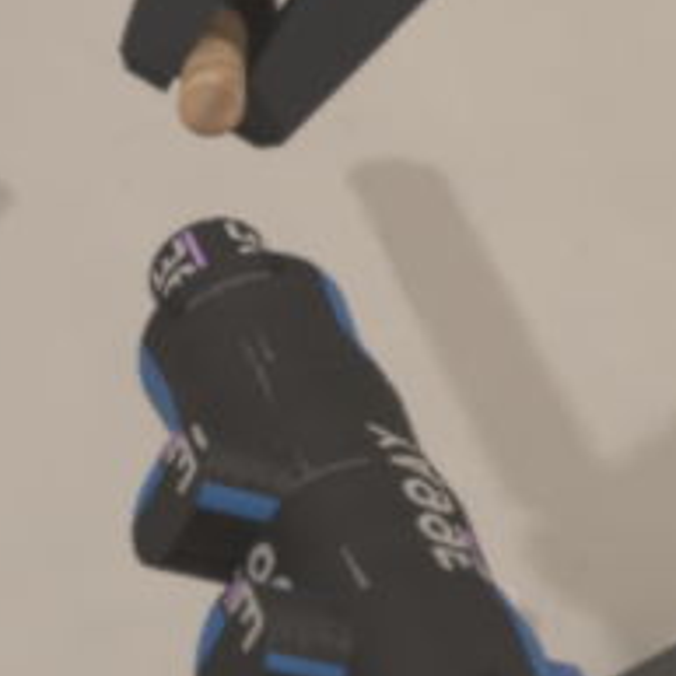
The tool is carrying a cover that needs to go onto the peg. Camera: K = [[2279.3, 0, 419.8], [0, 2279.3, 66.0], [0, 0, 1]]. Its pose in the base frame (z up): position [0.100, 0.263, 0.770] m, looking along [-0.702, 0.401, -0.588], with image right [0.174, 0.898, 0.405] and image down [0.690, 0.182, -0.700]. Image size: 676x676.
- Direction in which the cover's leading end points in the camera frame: [-0.33, -0.45, 0.83]
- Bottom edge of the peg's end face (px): (210, 131)
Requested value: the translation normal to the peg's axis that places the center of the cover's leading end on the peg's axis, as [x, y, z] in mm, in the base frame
[-5.3, -2.6, 7.4]
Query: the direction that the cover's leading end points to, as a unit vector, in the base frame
[-0.95, -0.05, -0.30]
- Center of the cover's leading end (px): (208, 269)
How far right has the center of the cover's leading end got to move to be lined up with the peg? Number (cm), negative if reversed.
-0.03
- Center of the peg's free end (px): (210, 106)
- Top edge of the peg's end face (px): (210, 81)
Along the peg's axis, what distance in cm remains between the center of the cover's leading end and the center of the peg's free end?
Unclear when looking along the axis: about 0.60 to 3.00 cm. A look from the side would settle it.
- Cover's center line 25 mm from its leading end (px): (288, 433)
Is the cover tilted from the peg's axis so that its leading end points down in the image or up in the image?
Up
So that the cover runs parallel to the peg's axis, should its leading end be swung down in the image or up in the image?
Down
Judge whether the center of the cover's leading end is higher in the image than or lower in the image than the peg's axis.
Lower
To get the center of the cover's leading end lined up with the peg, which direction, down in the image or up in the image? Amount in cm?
0.95 cm up
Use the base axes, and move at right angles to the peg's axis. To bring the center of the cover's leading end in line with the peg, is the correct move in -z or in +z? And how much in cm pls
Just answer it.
0.74 cm +z
